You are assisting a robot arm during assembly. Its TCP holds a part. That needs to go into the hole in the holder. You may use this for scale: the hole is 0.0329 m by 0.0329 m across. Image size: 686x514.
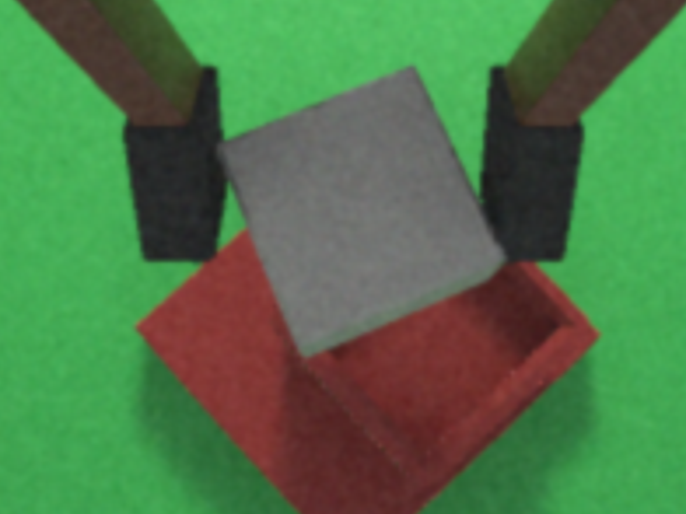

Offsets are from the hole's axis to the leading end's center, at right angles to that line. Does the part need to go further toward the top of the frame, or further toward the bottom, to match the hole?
Further toward the bottom
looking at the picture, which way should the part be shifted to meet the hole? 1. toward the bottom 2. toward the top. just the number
1
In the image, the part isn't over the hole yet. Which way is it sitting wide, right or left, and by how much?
Left, 13 mm
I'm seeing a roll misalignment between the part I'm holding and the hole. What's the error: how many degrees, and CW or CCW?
19.4° CW
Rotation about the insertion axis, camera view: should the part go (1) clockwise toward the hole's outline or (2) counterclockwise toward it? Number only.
2
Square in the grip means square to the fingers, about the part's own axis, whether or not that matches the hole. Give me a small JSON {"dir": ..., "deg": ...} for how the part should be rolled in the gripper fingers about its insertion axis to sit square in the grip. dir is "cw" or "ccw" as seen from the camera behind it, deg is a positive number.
{"dir": "cw", "deg": 23.2}
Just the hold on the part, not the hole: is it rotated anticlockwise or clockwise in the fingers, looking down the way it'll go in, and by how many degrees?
Anticlockwise, 23.2°
